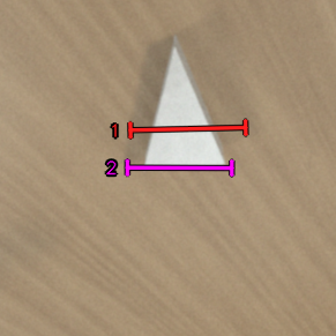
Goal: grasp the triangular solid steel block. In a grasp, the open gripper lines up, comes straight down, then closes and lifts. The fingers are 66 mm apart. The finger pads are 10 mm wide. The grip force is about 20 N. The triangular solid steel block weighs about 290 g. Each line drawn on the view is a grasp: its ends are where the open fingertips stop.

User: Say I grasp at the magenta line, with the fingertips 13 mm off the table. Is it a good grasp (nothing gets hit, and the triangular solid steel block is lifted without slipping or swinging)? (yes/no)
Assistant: no
